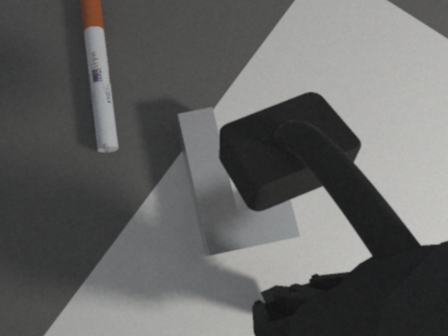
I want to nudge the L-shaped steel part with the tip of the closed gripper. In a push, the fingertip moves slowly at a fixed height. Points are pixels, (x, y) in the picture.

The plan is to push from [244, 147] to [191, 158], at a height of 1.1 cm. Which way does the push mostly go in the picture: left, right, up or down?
left

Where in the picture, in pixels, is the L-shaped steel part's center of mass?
[223, 194]

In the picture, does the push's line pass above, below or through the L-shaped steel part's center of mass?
Above it

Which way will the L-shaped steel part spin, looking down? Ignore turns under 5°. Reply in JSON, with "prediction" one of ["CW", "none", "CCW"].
{"prediction": "CCW"}
